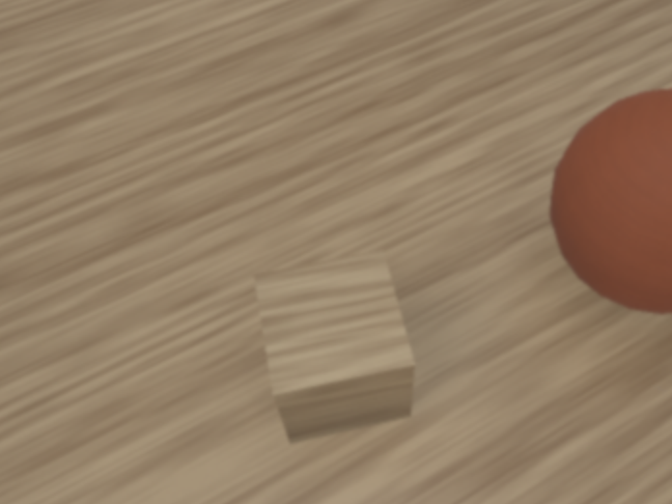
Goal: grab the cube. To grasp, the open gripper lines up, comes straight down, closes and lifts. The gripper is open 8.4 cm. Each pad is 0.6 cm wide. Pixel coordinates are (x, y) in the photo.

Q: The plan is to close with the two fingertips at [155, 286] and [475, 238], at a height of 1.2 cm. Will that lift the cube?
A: No.
